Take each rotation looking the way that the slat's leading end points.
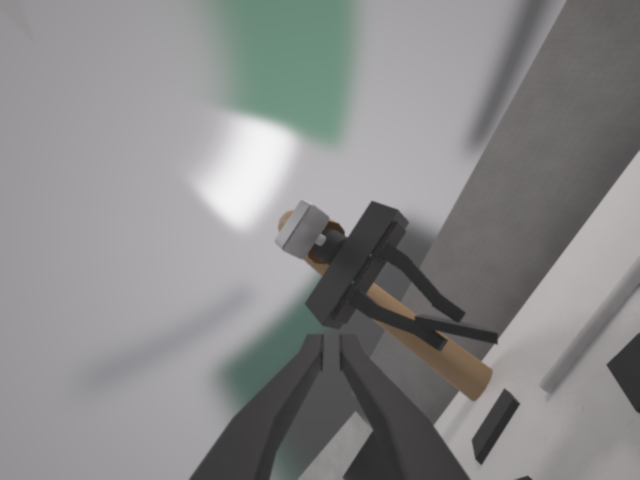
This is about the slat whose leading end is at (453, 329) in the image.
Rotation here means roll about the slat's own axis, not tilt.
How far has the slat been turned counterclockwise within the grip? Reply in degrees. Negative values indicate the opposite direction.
-26
